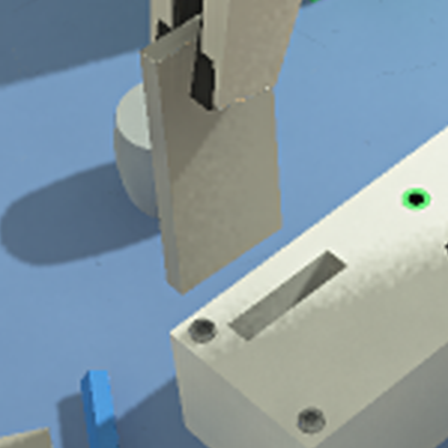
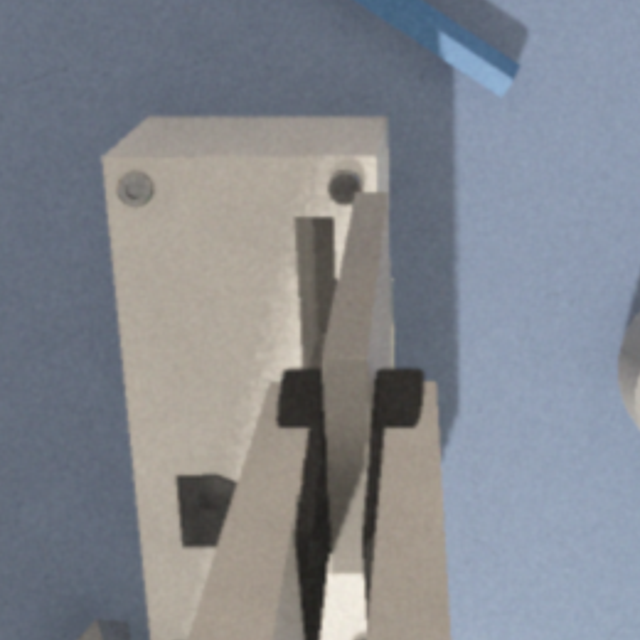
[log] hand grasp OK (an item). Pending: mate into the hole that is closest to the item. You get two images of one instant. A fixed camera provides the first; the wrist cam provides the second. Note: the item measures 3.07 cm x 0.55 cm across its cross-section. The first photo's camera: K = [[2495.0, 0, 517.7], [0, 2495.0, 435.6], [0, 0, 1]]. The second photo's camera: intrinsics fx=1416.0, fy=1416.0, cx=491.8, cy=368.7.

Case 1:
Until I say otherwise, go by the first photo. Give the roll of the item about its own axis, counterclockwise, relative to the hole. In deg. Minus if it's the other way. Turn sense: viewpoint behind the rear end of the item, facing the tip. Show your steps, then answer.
Across its tip, its midline runs from (174, 289) to (274, 222)
Matched to the hole, that would run from (174, 289) to (274, 221)
So it's rolled about 0°
=> 0

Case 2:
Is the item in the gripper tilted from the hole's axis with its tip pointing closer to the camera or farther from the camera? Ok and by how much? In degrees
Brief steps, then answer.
Tip at (225, 255)
30 mm back along its center line: (217, 164)
If it were straight, that would be at (213, 168)
The difference has a component of 4.1 px farther from the camera
At about 3.35 px/mm, that's 4.1 / 3.35 = 1.2 mm
Its rear end leans asin(1.2 / 30) = 2° that way, so its tip points closer to the camera
=> 2 degrees closer

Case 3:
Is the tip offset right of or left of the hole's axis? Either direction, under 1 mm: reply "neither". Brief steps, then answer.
Tip at (225, 255), hole at (288, 295)
Gap along the axis ≈ 12.2 mm
Pushed straight in, it lands at (229, 288)
Its miss has a component of 57.5 px left
Scale that way ≈ 4.26 px/mm
Offset = 57.5 / 4.26 = 13.5 mm
=> left

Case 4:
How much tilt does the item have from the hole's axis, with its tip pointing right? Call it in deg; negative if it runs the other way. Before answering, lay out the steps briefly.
Tip at (225, 255)
30 mm back along its center line: (217, 164)
If it were straight, that would be at (213, 168)
The difference has a component of 3.6 px right
At about 4.52 px/mm, that's 3.6 / 4.52 = 0.8 mm
Its rear end leans asin(0.8 / 30) = 2° that way, so its tip points left
=> -2

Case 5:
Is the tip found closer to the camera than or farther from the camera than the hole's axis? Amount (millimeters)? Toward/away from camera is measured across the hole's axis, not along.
3.9 mm farther

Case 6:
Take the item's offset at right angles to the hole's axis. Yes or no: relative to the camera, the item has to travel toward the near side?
Yes
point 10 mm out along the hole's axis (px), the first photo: (285, 268)
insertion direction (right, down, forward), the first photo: [-0.01, 0.58, 0.81]
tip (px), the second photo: (374, 277)
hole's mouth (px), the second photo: (318, 302)
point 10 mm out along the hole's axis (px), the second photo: (312, 320)
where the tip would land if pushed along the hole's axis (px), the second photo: (378, 257)

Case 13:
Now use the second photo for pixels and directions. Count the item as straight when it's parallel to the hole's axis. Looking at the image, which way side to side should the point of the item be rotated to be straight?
Right

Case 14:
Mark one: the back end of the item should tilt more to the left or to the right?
left
